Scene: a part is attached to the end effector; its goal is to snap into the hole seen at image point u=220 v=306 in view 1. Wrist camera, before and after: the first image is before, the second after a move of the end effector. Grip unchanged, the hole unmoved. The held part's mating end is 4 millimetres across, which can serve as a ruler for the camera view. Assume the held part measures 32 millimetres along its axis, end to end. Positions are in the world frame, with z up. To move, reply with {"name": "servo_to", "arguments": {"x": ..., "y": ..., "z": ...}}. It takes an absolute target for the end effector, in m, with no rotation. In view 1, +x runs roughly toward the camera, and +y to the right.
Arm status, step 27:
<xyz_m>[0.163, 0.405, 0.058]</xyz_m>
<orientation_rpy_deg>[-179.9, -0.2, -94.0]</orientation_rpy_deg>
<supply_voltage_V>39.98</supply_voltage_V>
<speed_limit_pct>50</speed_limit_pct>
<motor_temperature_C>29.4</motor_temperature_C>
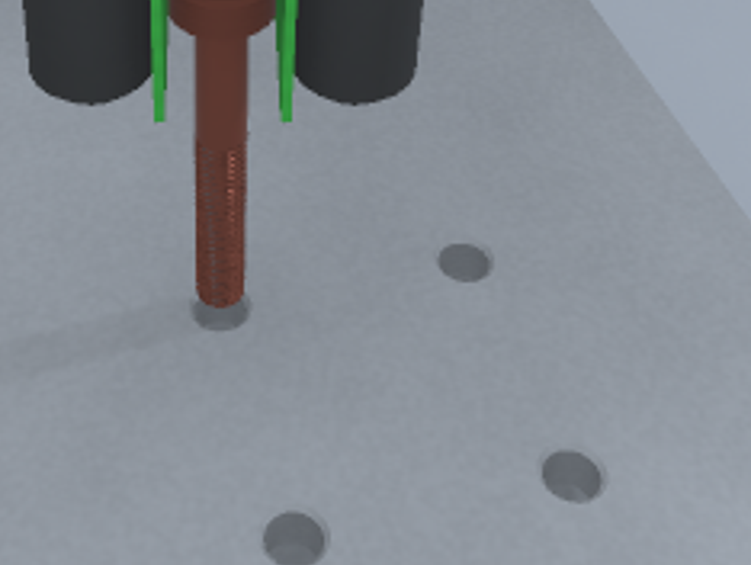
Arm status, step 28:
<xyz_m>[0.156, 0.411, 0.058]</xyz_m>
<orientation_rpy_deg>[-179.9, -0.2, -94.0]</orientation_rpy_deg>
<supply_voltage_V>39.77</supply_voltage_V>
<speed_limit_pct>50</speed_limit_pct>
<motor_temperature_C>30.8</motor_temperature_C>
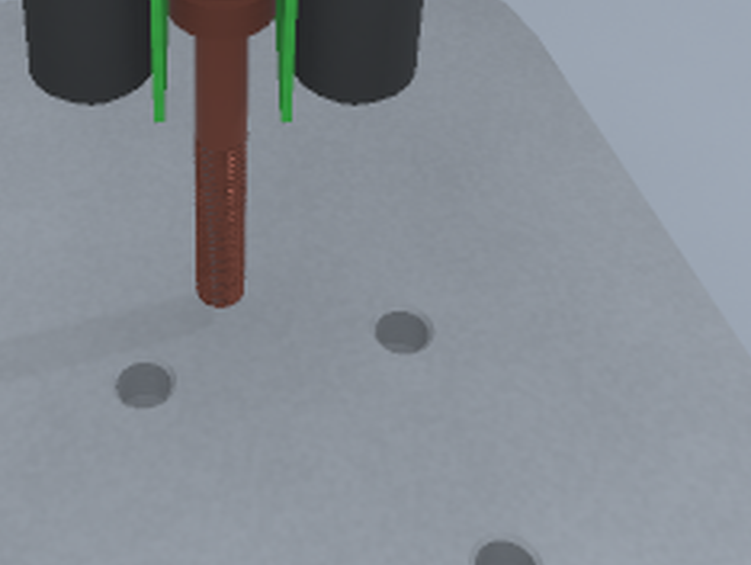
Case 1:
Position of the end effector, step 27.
[0.163, 0.405, 0.058]
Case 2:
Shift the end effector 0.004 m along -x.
{"name": "servo_to", "arguments": {"x": 0.152, "y": 0.411, "z": 0.058}}
